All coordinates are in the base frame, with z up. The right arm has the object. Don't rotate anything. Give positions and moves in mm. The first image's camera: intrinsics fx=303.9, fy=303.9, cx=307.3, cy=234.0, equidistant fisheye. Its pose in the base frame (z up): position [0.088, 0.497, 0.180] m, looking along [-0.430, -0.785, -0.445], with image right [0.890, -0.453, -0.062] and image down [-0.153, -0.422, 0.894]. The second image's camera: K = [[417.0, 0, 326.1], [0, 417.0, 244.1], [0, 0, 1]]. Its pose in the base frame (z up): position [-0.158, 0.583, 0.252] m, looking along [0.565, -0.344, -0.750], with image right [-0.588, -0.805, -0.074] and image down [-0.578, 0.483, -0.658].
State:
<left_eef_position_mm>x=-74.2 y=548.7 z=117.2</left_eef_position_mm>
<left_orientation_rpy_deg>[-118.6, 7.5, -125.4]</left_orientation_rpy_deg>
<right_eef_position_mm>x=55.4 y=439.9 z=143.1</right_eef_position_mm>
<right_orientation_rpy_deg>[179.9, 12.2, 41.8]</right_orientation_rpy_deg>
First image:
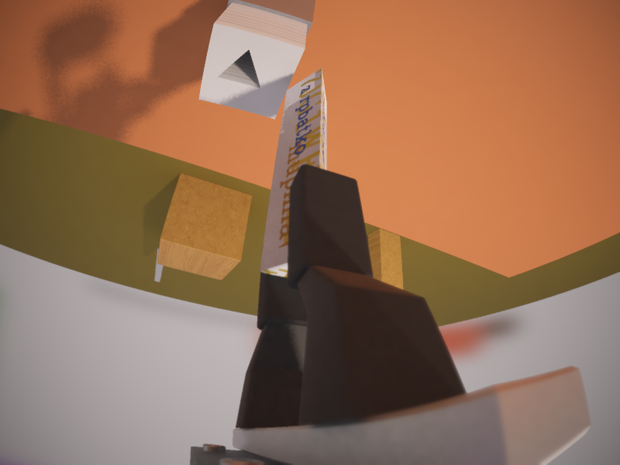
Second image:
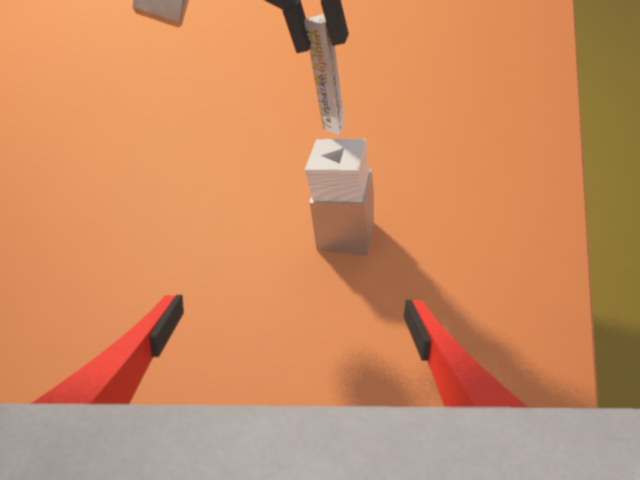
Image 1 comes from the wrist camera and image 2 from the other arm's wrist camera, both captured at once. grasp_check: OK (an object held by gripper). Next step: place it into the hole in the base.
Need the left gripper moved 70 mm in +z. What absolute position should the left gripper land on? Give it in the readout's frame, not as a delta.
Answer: x=-74.2 y=548.7 z=187.2
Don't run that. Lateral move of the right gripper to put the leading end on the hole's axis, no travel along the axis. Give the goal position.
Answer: x=34.4 y=457.1 z=143.4
